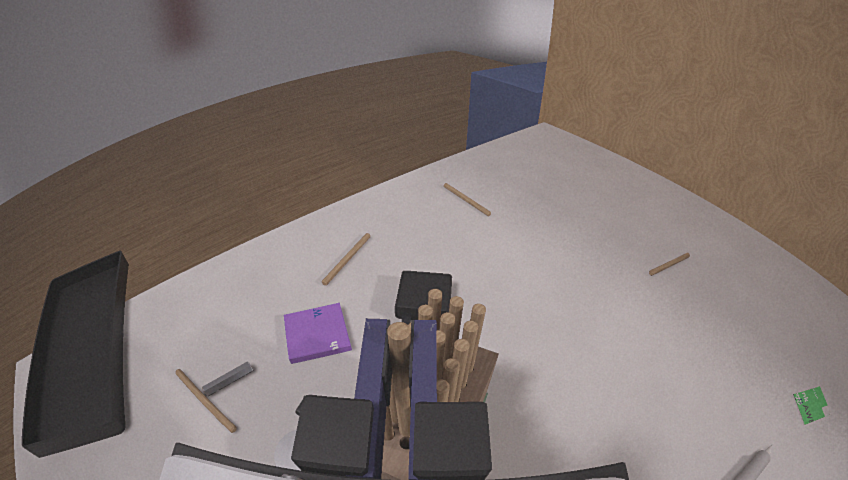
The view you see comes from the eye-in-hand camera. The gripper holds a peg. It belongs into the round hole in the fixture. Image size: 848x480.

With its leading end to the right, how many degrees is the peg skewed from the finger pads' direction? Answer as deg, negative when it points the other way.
0

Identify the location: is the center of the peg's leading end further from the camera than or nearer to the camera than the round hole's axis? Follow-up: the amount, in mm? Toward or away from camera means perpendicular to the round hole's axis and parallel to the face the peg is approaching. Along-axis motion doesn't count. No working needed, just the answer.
0 mm
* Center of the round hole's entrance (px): (406,442)
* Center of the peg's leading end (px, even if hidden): (406,430)
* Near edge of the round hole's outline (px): (407,449)
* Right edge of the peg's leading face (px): (411,430)
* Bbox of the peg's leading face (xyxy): [401, 426, 411, 435]
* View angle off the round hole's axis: 19 deg
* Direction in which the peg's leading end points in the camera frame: [-0.01, 0.78, 0.63]
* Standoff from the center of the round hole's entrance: 16 mm
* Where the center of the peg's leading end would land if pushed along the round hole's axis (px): (407,442)
